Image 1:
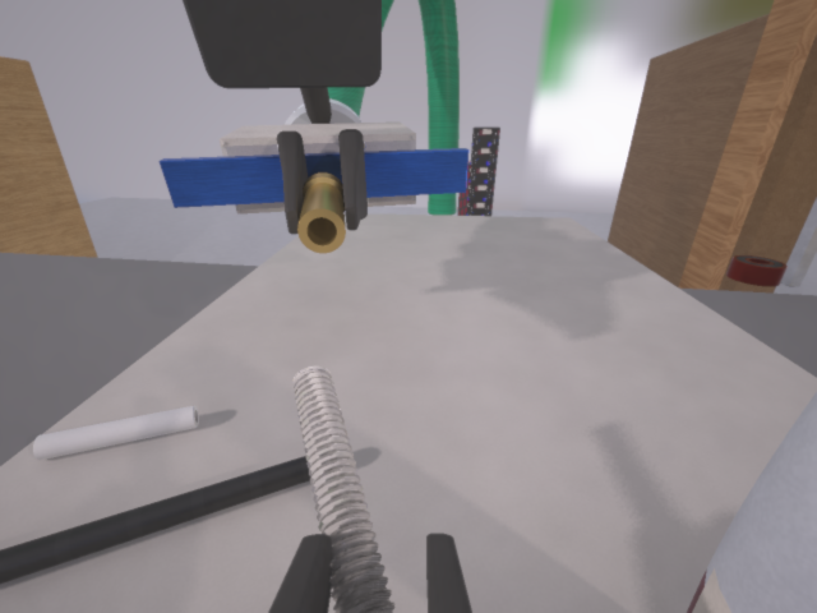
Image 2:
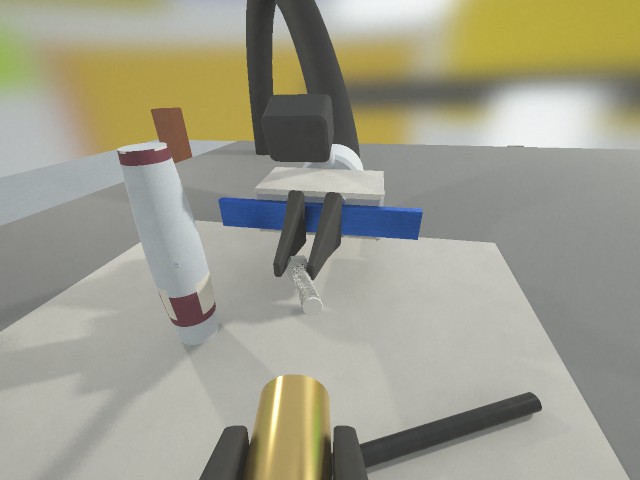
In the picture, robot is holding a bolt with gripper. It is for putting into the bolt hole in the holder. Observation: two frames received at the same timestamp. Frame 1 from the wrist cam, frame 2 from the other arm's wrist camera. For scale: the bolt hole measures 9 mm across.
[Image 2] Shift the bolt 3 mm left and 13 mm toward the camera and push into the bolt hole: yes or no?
No. Swing the bolt's back end 10° right and 10° toward the camera, pivoting on its tip. Then make that move, and guide it straight in.
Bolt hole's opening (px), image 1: (322, 231)
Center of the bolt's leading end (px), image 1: (311, 378)
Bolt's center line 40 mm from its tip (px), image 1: (363, 602)
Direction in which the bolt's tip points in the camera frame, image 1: [-0.35, -0.61, 0.71]
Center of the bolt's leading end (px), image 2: (312, 307)
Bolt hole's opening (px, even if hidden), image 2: (294, 400)
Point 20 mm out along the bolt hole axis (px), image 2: (300, 334)
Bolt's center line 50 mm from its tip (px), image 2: (297, 266)
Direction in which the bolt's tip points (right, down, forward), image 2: [0.19, 0.22, -0.96]
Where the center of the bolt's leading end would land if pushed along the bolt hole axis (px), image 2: (307, 443)
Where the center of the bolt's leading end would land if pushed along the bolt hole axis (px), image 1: (319, 271)

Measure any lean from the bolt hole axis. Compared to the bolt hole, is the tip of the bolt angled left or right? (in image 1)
Left.
